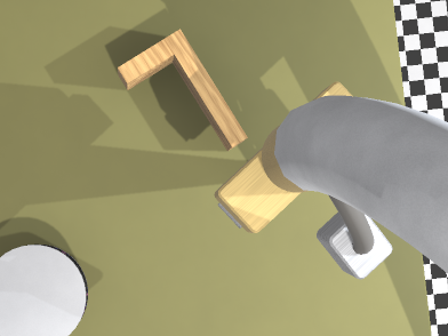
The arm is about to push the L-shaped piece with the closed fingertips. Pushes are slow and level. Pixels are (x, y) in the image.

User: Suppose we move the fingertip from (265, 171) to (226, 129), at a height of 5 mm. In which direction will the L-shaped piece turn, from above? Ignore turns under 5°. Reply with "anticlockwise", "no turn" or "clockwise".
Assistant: no turn
